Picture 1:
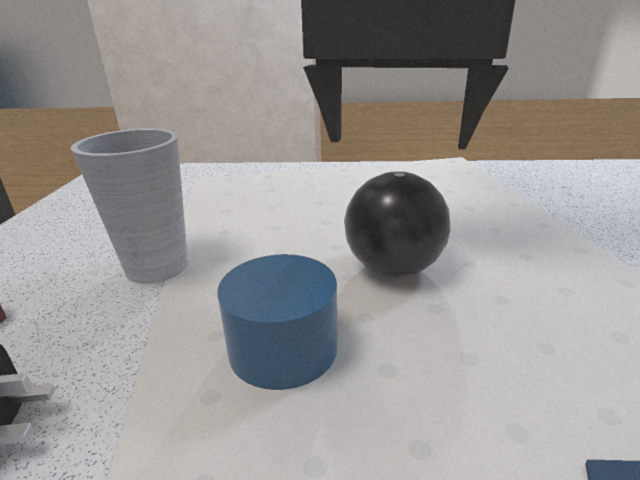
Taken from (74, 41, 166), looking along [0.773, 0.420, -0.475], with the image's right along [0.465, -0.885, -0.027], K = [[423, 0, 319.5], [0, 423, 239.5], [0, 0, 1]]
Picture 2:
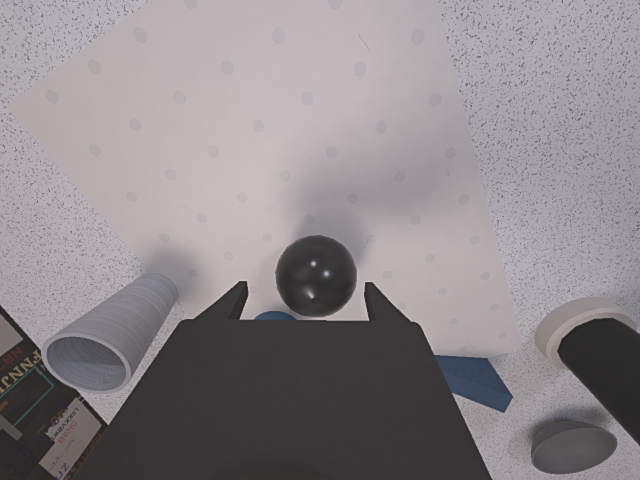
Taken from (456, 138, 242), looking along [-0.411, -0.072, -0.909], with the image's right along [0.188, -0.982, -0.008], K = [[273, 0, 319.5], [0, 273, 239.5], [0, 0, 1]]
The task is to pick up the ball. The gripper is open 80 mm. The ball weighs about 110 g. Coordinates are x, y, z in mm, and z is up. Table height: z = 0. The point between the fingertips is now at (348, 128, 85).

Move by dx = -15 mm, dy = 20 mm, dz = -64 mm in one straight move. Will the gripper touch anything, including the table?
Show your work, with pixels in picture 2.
Path of the gripper's tip: (306, 288) to (285, 257)
Height above the table: 85 mm to 21 mm
After 30 mm, a finger hits the ball at (346, 278).
Answer: Yes

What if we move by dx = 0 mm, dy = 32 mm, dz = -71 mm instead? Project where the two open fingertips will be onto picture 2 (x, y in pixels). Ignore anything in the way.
(231, 237) and (319, 238)

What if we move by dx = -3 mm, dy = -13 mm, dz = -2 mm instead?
(266, 292) and (380, 293)

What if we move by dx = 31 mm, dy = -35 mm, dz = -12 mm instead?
(306, 248) and (422, 249)

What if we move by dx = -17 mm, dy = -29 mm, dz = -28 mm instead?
(289, 290) and (388, 291)
